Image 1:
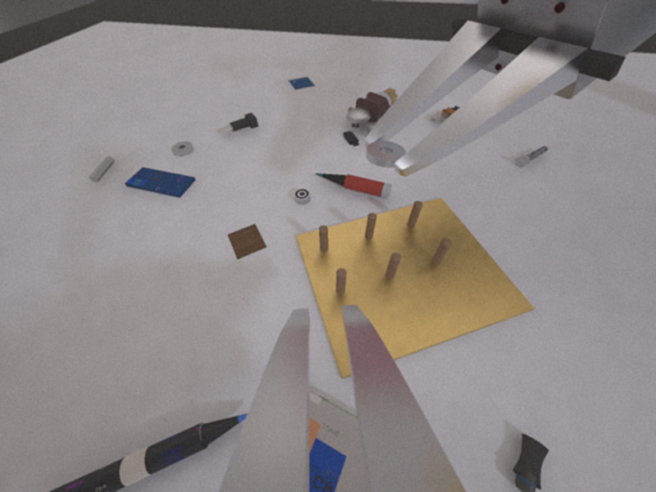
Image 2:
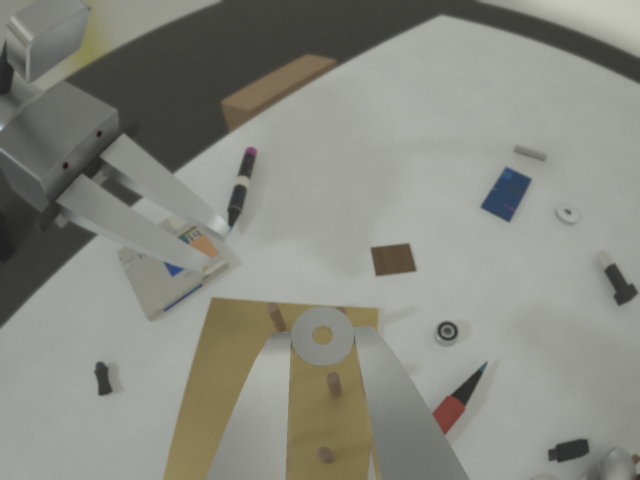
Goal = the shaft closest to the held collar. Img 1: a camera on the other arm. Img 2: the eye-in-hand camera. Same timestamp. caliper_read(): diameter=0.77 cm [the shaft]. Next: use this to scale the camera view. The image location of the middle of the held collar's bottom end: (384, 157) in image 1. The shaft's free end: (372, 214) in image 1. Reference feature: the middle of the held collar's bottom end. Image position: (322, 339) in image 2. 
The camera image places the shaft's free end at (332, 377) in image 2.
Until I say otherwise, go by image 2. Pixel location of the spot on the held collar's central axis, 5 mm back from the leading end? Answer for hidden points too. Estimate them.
(322, 335)
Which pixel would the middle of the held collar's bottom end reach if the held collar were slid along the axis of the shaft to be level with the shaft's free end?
(331, 379)
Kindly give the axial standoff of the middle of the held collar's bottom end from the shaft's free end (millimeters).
57
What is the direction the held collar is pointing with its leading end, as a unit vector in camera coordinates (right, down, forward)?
[0.03, 0.57, 0.82]
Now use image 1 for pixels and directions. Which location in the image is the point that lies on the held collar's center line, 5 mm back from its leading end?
(386, 150)
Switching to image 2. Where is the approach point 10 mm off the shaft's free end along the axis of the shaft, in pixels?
(331, 371)
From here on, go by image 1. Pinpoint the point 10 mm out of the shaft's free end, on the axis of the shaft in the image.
(374, 206)
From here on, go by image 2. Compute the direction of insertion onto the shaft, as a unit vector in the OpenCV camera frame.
[0.09, 0.64, 0.77]
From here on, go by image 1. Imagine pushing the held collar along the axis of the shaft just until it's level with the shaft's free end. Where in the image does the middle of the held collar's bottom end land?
(374, 214)
